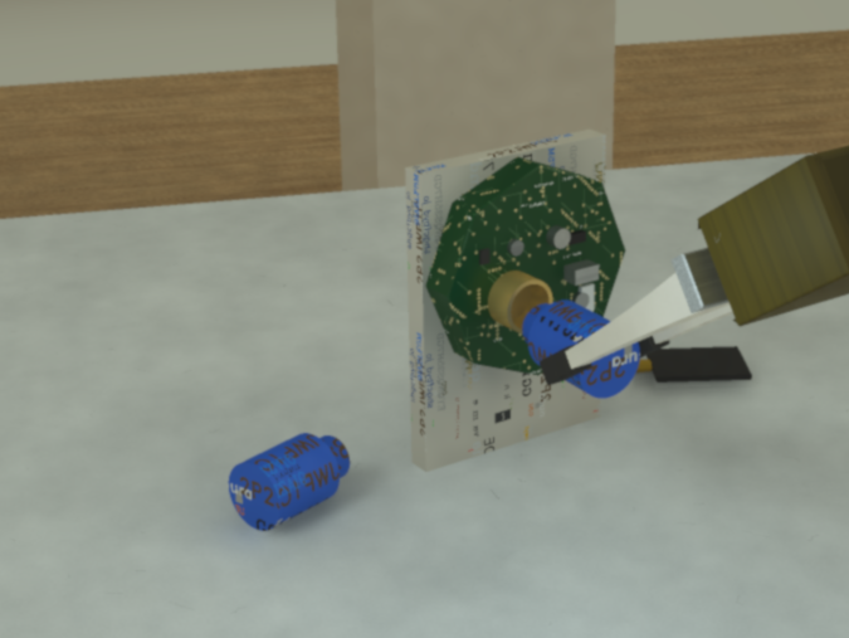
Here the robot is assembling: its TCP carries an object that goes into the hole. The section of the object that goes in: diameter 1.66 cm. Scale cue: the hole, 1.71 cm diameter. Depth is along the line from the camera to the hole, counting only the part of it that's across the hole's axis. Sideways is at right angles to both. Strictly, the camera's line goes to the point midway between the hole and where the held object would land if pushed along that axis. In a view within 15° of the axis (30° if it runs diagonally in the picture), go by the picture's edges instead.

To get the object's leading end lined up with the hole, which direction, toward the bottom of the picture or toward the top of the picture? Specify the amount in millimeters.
4.1 mm up
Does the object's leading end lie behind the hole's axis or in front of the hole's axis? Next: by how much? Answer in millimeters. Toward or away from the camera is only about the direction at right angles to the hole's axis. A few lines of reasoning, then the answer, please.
Tip at (540,324), hole at (530,307)
Gap along the axis ≈ 4.3 mm
Pushed straight in, it lands at (533,321)
Its miss has a component of 9.1 px away from the viewer
Scale that way ≈ 2.07 px/mm
Offset = 9.1 / 2.07 = 4.4 mm
Answer: 4.4 mm behind
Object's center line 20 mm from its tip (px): (573,342)
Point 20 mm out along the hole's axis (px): (564,323)
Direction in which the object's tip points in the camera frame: [-0.52, -0.30, 0.80]
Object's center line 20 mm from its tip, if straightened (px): (575,342)
